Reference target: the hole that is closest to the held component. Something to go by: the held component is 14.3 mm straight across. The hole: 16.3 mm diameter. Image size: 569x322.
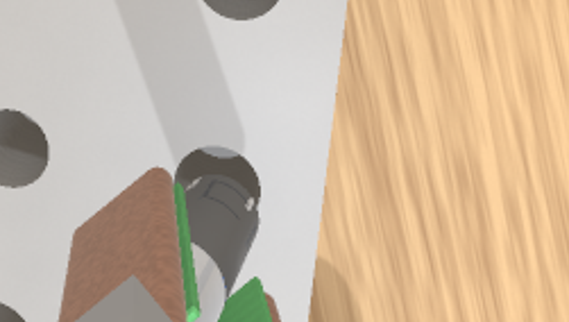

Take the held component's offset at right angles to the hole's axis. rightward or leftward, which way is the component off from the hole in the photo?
rightward
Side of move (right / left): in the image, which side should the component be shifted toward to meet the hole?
Left
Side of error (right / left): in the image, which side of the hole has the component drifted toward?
Right
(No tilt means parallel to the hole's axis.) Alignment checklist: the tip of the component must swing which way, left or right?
left
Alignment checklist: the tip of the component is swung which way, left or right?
right
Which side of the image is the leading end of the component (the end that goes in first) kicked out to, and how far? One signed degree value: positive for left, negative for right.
-12°
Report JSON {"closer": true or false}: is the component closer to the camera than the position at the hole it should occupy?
{"closer": false}
